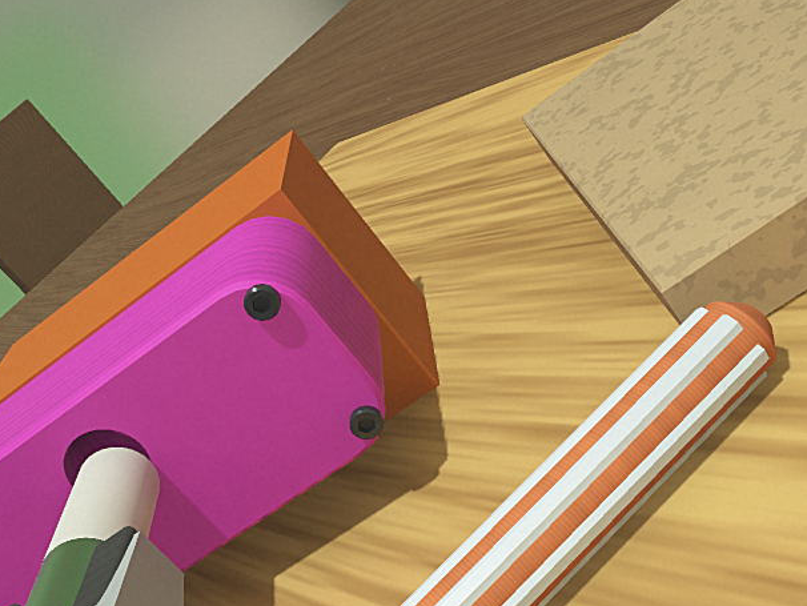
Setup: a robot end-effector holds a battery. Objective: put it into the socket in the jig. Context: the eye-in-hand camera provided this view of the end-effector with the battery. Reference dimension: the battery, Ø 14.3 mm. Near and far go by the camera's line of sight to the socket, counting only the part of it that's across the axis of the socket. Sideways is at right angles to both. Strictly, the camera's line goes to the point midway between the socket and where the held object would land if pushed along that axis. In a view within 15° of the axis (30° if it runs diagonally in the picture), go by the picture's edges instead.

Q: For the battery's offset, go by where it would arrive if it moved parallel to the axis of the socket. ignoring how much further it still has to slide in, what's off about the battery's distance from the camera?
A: it's too far
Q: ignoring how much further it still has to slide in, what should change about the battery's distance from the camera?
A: make it closer
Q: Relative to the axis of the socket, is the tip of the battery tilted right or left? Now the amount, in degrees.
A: 1.1° left
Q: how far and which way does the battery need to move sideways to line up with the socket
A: 2.8 mm left
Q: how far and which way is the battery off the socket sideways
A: 2.8 mm right
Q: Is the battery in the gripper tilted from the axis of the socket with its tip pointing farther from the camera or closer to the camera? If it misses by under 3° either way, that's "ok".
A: Farther
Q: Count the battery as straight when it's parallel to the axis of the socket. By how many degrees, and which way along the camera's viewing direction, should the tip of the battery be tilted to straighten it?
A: 5.1° toward the camera
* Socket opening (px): (108, 467)
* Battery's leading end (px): (119, 482)
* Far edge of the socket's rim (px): (95, 501)
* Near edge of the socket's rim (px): (121, 432)
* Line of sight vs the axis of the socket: 33.9°
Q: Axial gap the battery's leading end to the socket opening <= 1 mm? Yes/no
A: Yes
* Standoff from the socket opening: 0.7 mm
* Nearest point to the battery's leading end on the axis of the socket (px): (107, 469)
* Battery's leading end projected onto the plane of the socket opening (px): (120, 480)
